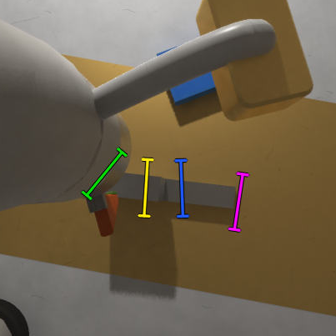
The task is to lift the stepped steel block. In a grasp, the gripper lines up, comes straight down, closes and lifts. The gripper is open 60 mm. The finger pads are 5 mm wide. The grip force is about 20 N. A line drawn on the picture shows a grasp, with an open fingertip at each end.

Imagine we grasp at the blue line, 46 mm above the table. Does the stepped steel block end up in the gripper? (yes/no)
no
